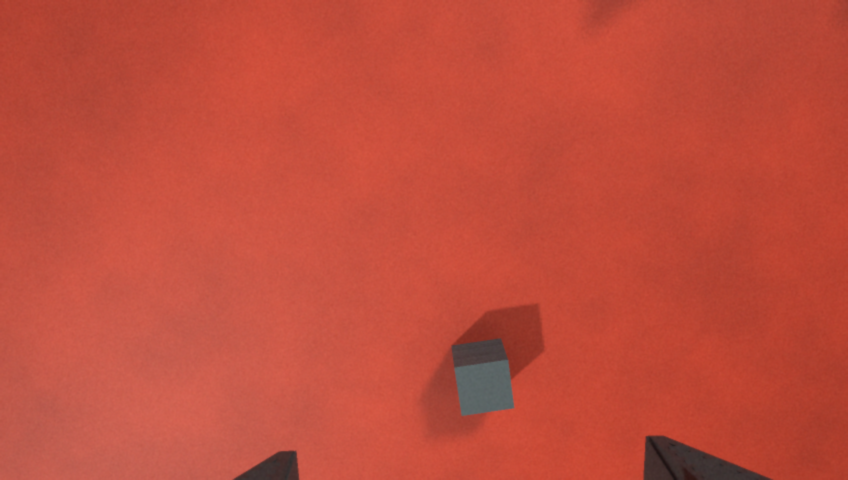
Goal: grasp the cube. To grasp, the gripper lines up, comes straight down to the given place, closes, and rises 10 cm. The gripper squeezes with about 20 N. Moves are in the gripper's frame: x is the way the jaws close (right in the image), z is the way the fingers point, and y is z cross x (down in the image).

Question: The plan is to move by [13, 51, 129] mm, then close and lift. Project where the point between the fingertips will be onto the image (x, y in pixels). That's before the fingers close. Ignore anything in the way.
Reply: [478, 397]

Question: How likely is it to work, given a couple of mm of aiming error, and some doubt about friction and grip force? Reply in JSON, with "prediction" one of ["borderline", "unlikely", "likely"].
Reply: {"prediction": "likely"}

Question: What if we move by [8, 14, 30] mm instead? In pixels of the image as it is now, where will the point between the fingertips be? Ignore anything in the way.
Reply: [492, 449]

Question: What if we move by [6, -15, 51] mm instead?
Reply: [475, 327]
